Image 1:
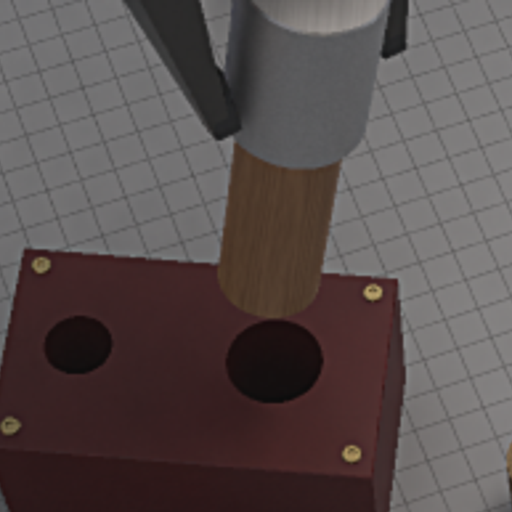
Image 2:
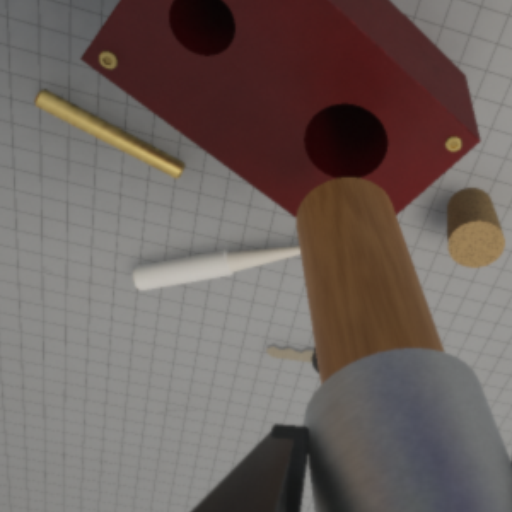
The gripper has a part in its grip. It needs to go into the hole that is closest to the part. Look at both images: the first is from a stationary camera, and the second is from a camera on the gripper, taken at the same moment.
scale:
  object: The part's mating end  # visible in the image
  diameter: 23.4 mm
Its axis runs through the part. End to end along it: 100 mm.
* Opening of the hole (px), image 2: (346, 143)
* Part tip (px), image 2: (345, 219)

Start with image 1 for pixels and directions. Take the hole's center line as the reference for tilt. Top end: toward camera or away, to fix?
toward

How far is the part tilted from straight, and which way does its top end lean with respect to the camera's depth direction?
3.6 degrees, top end away from the camera
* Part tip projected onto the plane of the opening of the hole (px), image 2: (352, 145)
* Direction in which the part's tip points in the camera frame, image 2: [-0.20, -0.63, 0.75]
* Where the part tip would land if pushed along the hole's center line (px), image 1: (282, 359)
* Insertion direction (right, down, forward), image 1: [-0.04, 0.41, 0.91]

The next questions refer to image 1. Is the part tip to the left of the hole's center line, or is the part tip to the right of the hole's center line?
Right

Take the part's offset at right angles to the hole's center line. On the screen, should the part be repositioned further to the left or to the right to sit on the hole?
It should be repositioned further to the left.
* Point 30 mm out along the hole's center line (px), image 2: (339, 199)
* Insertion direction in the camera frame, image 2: [0.00, -0.62, 0.79]
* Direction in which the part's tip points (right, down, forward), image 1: [-0.21, 0.49, 0.85]
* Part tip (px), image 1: (268, 276)
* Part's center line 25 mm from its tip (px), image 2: (362, 287)
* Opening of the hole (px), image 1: (274, 361)
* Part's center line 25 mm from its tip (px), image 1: (279, 208)
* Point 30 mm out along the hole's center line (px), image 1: (263, 296)

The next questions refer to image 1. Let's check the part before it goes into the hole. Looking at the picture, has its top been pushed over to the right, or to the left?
Right

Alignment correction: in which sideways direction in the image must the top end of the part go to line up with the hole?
Left

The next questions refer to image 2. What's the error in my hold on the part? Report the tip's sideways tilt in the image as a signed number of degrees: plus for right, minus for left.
-11.4°

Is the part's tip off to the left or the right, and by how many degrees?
The left, 11.4°
